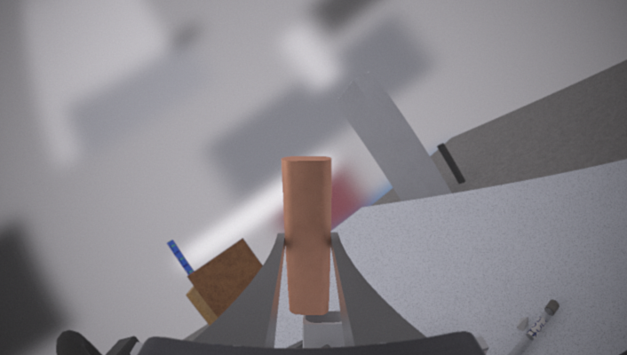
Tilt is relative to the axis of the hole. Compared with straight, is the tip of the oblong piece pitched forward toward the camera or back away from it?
The tip is pitched back away from the camera.

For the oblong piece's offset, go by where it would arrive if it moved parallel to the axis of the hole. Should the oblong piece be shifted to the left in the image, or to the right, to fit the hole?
It should be shifted to the right.

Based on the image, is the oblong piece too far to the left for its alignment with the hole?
Yes

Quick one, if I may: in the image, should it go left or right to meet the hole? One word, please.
right
